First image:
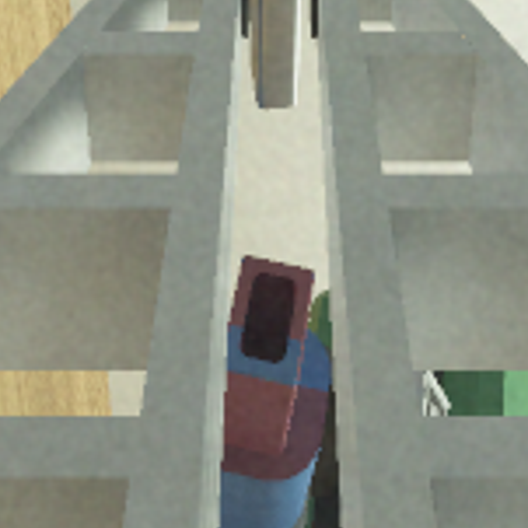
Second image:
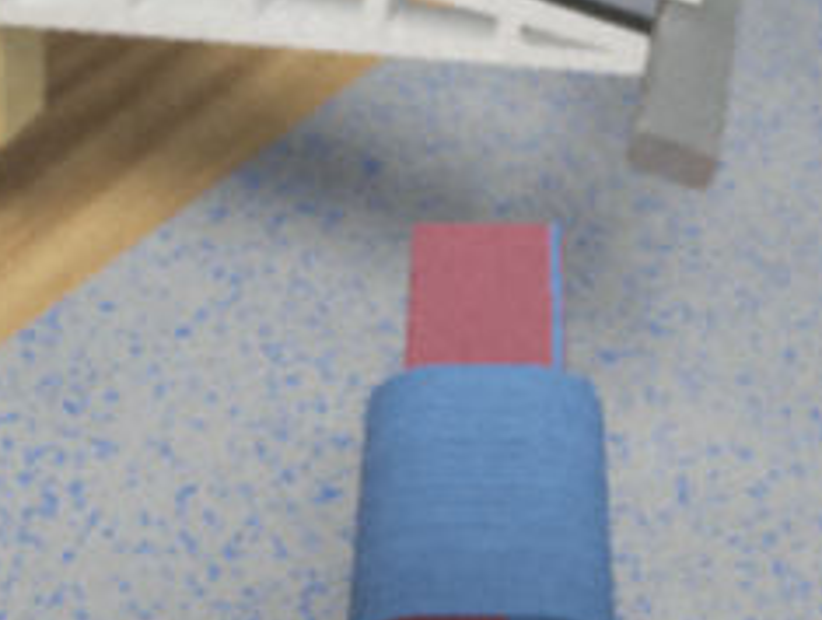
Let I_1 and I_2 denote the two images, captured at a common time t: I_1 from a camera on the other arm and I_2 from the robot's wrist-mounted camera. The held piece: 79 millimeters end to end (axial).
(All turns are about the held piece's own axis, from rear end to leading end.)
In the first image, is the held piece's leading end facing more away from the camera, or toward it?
Toward
